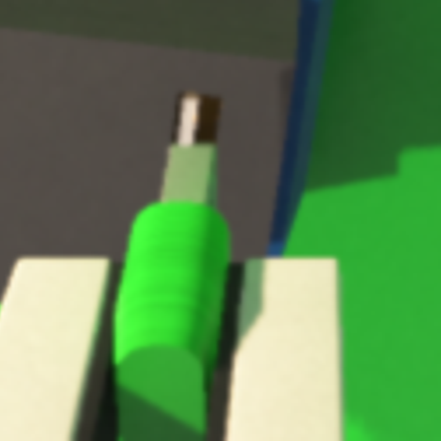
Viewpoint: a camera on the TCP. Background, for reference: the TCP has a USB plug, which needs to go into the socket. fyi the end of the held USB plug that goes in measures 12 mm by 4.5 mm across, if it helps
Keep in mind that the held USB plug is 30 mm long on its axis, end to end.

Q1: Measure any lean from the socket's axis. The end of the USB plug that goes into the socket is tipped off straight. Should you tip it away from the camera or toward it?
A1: toward
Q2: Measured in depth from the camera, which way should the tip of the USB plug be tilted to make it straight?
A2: Toward the camera
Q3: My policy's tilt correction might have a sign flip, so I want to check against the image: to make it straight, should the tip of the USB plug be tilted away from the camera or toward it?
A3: The tip should be tilted toward the camera.
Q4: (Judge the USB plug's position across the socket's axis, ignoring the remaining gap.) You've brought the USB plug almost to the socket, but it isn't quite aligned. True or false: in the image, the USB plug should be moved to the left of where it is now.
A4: True
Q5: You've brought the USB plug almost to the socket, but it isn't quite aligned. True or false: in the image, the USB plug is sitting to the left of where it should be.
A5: False
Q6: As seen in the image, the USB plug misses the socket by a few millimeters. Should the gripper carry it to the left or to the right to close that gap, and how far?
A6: To the left, 0.9 mm
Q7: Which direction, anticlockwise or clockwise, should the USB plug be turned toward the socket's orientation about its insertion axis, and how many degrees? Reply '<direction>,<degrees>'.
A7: clockwise,8
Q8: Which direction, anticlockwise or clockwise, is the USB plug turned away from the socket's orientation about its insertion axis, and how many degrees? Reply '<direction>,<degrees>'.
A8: anticlockwise,8
